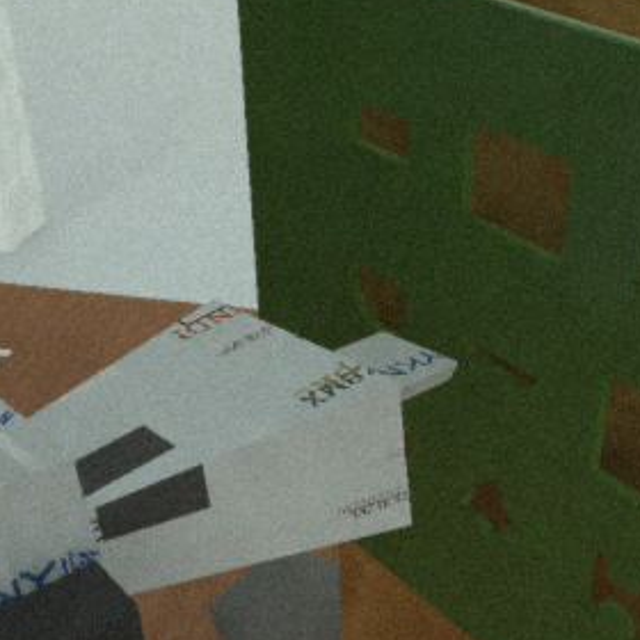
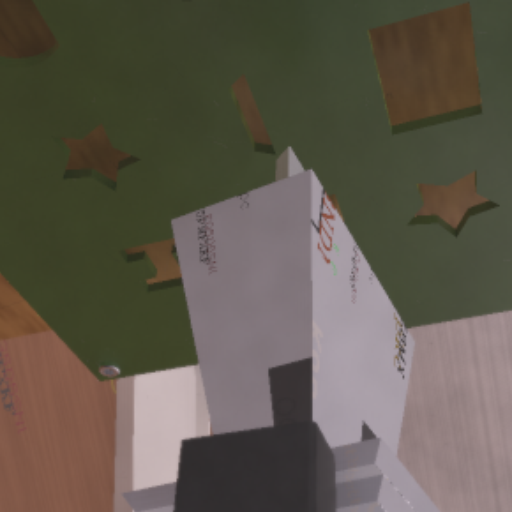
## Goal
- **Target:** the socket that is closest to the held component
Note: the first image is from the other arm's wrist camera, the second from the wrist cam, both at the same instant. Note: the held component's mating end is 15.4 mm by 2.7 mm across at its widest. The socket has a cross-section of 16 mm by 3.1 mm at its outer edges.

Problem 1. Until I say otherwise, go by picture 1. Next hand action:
Roll the held component 9° clockwise, as seen from its rear end. Move the held component 5.7 mm down in the image and 5.6 mm farther from the camera. Then guide it straight in.
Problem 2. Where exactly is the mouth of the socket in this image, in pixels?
(497, 365)
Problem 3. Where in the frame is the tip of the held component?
(421, 355)
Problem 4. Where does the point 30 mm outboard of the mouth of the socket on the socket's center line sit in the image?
(334, 441)
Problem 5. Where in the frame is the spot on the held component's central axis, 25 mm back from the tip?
(262, 423)
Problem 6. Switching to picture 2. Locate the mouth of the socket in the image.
(251, 118)
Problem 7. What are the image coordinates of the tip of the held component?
(303, 184)
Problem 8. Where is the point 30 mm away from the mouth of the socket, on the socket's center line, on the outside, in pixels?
(247, 269)
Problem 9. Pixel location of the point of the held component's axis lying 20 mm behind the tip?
(304, 295)
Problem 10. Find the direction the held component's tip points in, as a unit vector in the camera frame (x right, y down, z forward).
[0.01, -0.87, 0.49]
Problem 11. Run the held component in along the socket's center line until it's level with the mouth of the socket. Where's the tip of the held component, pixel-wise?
(302, 108)
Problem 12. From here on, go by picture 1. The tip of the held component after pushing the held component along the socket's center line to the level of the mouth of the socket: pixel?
(504, 319)
